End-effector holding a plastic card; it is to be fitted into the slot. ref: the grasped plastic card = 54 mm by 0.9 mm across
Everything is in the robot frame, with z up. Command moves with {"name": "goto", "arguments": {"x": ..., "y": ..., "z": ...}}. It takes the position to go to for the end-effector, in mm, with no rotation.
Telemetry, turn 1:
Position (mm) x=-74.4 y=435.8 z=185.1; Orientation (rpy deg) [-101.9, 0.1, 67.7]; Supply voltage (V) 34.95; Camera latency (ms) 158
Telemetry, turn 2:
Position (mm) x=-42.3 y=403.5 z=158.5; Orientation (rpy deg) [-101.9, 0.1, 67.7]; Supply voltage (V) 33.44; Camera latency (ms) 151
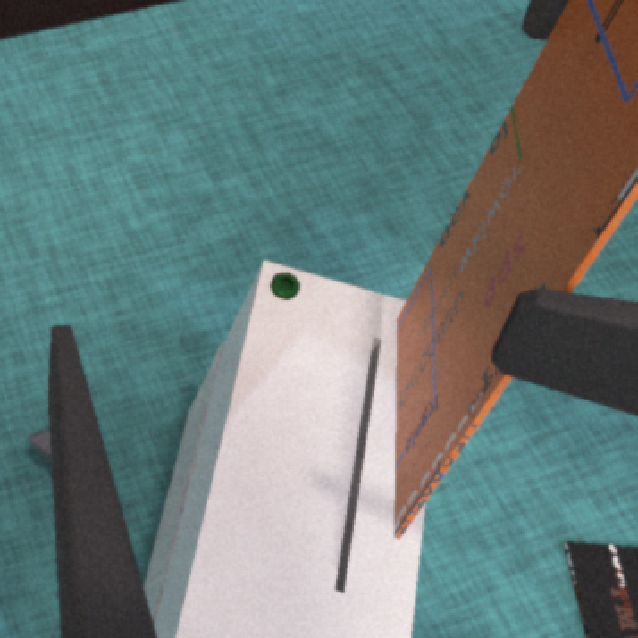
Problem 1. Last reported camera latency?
151 ms

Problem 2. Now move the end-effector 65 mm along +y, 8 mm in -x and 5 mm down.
{"name": "goto", "arguments": {"x": -50.3, "y": 468.5, "z": 153.5}}

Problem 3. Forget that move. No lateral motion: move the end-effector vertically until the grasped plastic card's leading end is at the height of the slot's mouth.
{"name": "goto", "arguments": {"x": -42.3, "y": 403.5, "z": 139.1}}
